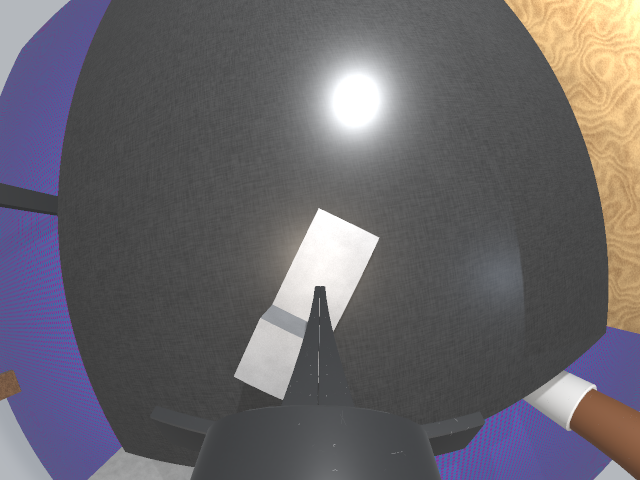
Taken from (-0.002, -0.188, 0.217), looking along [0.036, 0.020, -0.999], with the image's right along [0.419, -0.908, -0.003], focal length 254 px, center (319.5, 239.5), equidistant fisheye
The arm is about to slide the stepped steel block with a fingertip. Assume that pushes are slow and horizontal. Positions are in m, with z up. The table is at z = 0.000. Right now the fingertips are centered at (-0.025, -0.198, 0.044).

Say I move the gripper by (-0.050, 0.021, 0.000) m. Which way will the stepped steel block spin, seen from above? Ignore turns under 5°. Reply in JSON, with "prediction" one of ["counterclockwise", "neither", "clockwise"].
{"prediction": "counterclockwise"}
